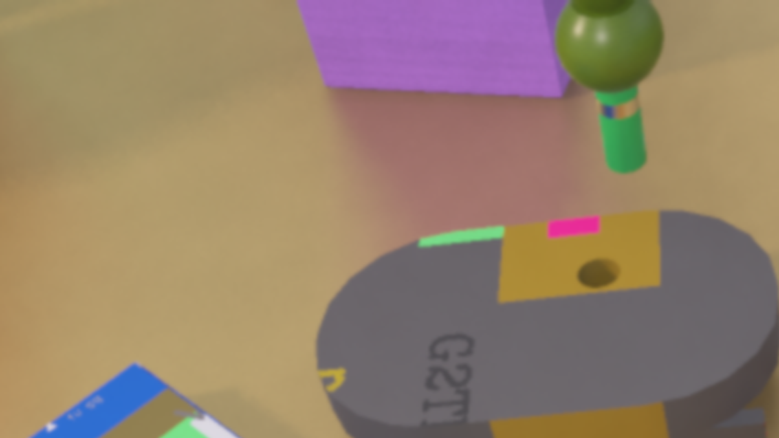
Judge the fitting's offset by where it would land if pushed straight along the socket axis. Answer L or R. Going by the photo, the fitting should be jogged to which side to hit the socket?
L

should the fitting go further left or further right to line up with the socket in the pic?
further left

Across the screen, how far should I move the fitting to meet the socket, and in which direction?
6.7 mm to the left

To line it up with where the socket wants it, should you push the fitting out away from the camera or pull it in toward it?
Push out

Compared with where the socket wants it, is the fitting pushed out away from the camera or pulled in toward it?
Pulled in
